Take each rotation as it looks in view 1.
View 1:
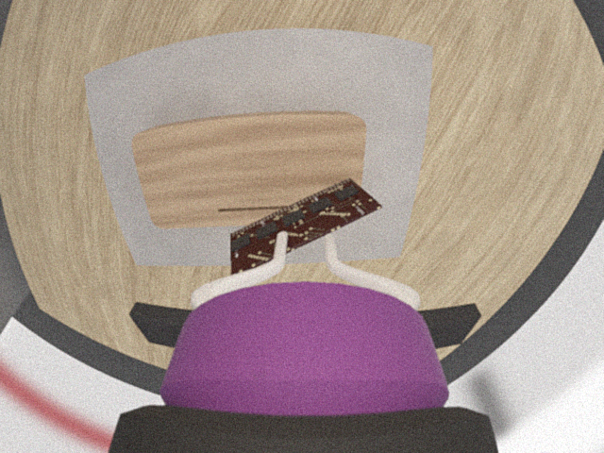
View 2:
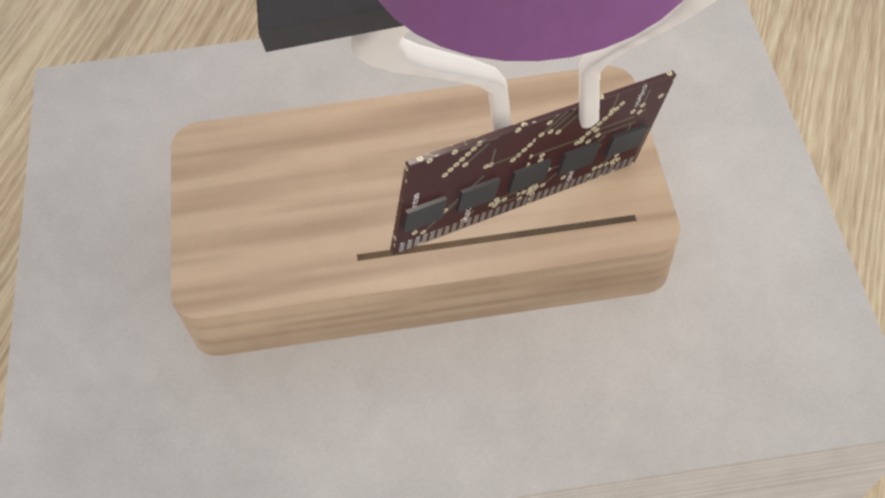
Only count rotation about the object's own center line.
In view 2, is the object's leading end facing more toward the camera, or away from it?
away
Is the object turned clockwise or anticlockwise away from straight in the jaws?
anticlockwise
